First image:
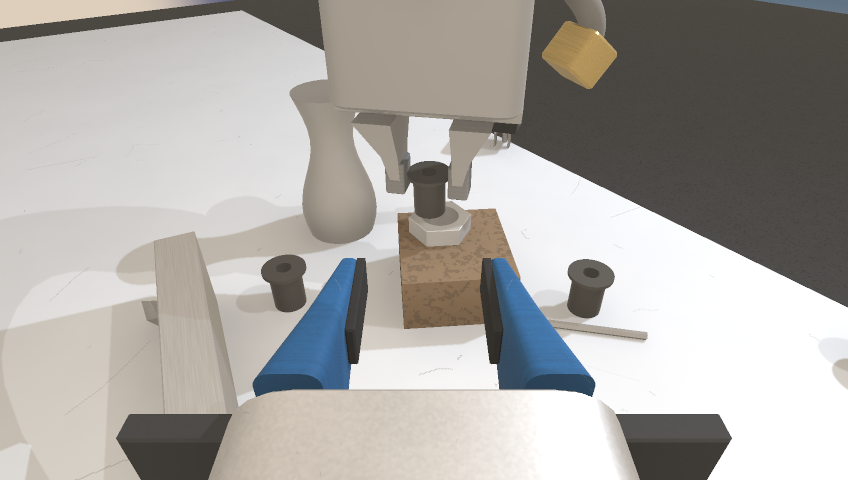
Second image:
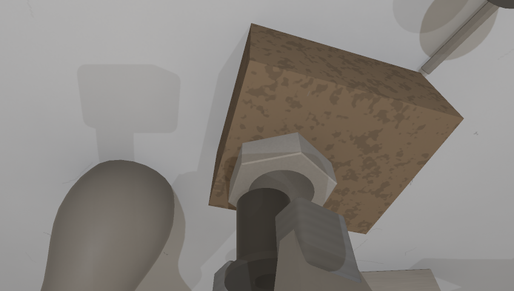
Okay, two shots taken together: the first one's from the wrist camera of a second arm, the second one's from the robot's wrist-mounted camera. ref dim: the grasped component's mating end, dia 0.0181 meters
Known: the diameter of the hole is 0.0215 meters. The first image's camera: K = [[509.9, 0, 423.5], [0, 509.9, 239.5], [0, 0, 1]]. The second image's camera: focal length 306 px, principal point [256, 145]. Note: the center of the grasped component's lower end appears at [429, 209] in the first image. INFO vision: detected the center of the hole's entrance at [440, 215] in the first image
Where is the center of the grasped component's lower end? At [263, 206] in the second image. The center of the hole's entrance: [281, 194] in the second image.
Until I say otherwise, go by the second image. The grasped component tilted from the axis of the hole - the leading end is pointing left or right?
Left
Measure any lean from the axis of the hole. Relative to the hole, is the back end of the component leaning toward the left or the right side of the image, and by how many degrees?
Toward the right side, 3 degrees
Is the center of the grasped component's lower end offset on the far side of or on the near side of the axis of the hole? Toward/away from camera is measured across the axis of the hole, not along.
Far side
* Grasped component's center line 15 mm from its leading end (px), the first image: [429, 187]
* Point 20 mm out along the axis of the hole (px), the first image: [440, 184]
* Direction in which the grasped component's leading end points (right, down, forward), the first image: [0.03, 0.78, 0.62]
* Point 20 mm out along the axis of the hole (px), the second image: [285, 248]
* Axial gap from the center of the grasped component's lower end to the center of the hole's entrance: 0.002 m
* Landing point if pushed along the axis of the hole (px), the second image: [263, 202]
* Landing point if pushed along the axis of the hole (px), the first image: [429, 211]
